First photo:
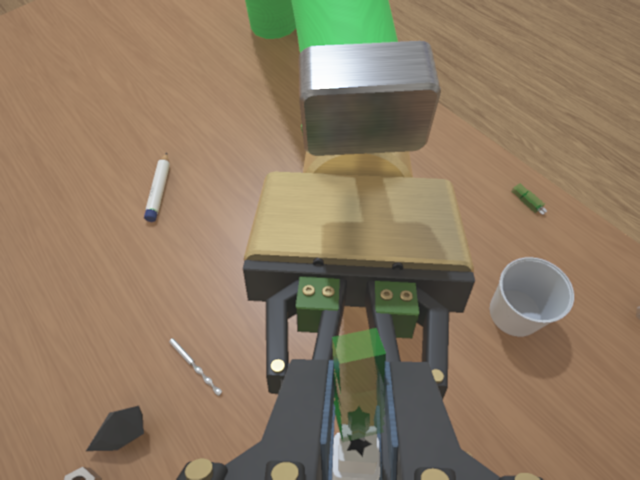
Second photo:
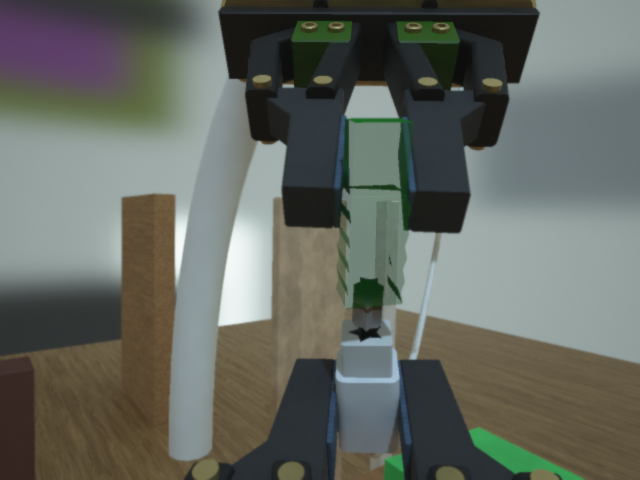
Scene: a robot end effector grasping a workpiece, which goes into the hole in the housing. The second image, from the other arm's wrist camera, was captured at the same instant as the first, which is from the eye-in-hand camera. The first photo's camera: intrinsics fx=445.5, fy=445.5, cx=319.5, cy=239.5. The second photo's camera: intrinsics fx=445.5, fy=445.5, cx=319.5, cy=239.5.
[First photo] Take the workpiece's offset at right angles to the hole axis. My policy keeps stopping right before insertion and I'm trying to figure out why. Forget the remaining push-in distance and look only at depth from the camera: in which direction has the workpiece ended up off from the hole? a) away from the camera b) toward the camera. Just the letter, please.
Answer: a
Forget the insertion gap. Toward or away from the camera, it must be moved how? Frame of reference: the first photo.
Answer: Toward the camera
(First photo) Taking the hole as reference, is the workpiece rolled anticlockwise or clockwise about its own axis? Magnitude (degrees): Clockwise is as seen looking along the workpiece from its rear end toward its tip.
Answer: Anticlockwise, 15.8 degrees
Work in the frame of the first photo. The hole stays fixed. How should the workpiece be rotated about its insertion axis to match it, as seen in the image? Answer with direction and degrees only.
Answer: clockwise 15.8 degrees
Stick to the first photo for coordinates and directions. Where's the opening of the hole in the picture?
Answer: (358, 443)
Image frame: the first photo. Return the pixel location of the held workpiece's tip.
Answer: (358, 433)
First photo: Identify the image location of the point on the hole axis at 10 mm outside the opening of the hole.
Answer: (360, 427)
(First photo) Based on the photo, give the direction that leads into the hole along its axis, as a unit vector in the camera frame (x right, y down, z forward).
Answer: [-0.01, 0.75, 0.66]
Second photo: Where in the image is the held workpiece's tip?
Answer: (366, 325)
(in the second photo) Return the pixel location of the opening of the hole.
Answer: (366, 332)
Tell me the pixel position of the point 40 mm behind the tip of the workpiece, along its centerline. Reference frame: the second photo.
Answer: (377, 137)
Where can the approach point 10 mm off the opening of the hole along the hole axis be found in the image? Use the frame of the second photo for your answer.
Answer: (365, 291)
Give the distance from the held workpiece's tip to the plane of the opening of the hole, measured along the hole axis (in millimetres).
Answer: 3 mm
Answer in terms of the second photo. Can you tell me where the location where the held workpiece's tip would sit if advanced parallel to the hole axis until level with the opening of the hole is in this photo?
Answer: (366, 336)
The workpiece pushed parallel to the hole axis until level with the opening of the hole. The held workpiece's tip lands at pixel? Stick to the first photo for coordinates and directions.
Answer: (358, 437)
